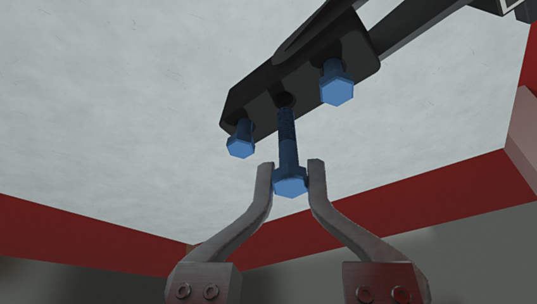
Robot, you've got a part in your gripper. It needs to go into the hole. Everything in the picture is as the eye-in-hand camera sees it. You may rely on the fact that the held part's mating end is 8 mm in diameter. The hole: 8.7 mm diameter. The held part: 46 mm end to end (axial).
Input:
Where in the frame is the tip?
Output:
x=285, y=113
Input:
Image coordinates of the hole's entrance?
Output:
x=284, y=100
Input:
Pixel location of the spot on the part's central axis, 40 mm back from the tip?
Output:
x=289, y=175
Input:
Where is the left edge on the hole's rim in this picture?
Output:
x=275, y=100
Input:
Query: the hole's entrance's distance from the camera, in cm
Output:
13.3 cm
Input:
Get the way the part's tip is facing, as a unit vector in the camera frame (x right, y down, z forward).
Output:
[0.01, -0.68, 0.73]
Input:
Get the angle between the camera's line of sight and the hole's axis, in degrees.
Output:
36°
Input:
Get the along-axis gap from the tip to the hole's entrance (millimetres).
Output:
4.6 mm
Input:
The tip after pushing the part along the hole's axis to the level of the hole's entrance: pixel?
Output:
x=285, y=107
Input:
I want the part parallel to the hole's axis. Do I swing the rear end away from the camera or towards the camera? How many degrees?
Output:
away, 4°
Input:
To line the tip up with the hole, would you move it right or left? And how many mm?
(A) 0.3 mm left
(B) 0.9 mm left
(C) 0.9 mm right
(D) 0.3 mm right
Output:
B
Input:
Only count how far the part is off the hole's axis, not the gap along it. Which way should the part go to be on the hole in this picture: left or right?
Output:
left
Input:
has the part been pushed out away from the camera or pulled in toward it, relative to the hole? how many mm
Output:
pushed out away from the camera, 4.1 mm
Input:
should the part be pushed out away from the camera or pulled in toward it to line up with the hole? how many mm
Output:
pulled in toward the camera, 4.1 mm
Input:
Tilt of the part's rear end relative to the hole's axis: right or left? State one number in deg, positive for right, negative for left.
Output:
4
